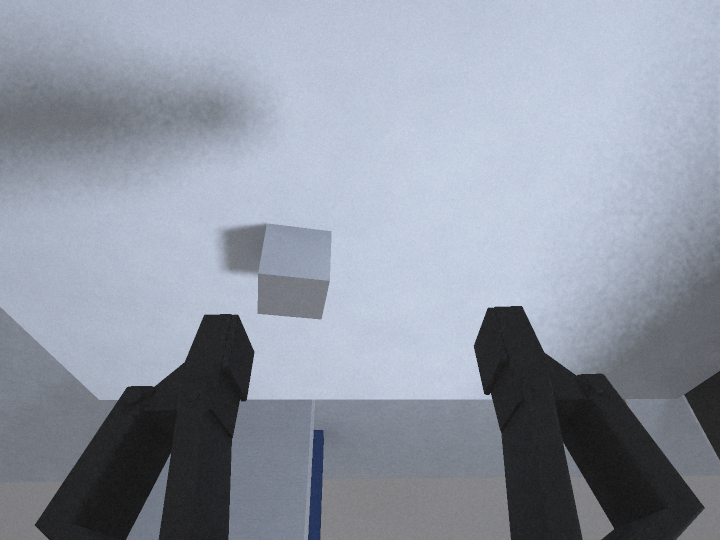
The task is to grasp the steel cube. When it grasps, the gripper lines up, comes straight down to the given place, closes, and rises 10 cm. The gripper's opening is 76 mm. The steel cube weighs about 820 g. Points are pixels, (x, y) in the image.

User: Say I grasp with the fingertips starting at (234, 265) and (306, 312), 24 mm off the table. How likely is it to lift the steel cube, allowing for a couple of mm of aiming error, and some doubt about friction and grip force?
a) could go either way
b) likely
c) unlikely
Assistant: c
